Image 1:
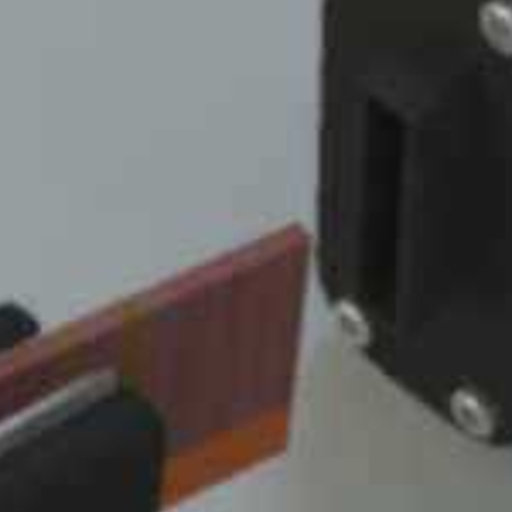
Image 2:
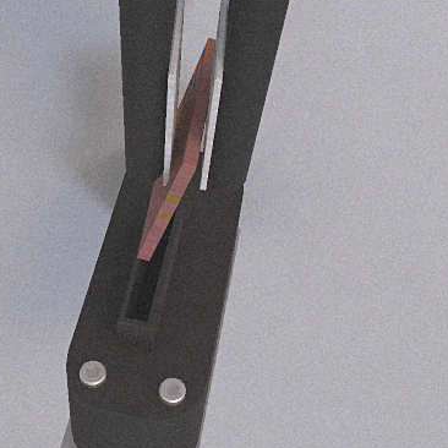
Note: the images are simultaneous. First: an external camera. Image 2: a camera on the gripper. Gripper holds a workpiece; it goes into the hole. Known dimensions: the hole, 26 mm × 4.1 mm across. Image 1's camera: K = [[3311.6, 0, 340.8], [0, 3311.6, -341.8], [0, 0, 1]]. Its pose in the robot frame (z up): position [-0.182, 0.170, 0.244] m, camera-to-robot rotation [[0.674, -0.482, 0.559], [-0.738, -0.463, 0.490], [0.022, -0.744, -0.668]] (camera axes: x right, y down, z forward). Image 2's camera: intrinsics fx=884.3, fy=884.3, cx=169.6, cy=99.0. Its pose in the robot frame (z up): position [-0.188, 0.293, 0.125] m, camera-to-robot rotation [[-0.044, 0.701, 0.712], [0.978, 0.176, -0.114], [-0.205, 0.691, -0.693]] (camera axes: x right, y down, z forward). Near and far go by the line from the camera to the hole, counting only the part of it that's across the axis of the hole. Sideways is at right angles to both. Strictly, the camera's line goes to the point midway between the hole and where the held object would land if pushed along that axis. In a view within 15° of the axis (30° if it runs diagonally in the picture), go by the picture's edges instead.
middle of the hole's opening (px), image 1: (381, 213)
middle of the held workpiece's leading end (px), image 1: (294, 337)
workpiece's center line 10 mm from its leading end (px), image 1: (188, 386)
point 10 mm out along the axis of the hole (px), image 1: (295, 287)
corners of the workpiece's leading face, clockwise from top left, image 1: (299, 219), (315, 236), (289, 449), (274, 432)
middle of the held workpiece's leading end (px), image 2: (156, 199)
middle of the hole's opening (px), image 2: (152, 258)
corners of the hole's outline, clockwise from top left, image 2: (156, 200), (177, 204), (147, 322), (124, 317)
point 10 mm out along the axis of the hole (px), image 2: (154, 224)
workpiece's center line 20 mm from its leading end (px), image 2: (183, 140)
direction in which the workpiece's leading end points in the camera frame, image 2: [-0.23, 0.56, 0.80]
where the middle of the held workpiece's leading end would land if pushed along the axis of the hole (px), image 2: (154, 235)
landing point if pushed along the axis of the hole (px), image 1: (385, 257)
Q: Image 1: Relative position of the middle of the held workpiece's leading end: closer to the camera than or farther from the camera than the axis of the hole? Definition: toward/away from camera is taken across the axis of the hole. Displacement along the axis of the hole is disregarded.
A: farther
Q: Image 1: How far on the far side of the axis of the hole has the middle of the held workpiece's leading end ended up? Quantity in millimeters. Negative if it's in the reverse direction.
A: 4.1
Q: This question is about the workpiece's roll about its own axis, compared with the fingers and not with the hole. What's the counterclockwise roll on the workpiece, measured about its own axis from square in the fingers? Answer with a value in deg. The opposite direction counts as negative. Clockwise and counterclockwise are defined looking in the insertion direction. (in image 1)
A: -5
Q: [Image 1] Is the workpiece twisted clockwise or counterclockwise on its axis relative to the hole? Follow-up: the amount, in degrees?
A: 2° counterclockwise
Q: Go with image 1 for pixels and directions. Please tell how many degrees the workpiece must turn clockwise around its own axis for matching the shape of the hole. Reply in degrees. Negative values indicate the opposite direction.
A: 2
